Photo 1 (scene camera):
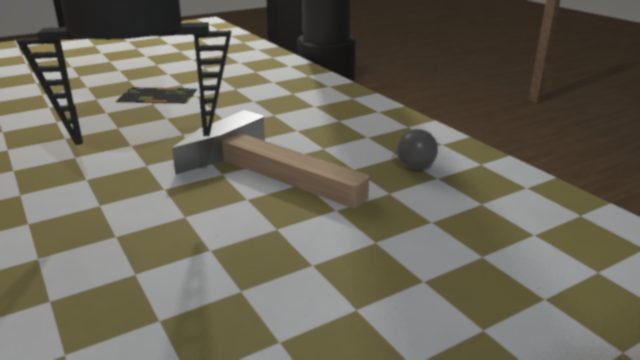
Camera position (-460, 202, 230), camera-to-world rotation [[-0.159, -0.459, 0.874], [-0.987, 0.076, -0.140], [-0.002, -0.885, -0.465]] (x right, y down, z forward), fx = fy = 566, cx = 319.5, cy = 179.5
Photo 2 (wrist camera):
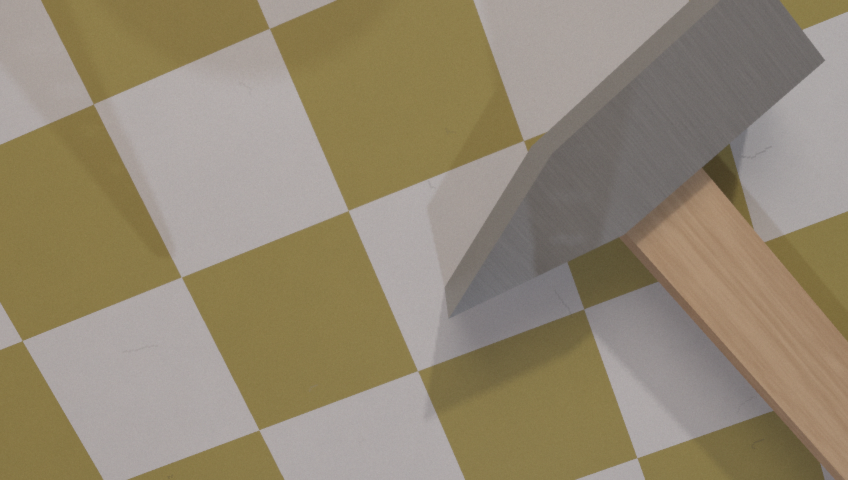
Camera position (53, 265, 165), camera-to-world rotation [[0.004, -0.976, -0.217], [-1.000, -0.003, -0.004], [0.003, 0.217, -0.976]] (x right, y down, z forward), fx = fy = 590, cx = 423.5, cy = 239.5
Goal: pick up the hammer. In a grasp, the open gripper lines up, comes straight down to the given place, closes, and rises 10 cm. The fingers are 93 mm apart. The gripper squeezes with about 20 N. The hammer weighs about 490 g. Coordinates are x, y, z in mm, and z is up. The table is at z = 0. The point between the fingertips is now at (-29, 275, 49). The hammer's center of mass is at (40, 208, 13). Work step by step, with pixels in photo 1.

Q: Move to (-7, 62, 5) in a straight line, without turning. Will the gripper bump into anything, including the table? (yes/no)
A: Path of the gripper's tip: (143, 139) to (392, 158)
Height above the table: 49 mm to 5 mm
After 147 mm, a finger hits the hammer at (265, 156).
Answer: yes
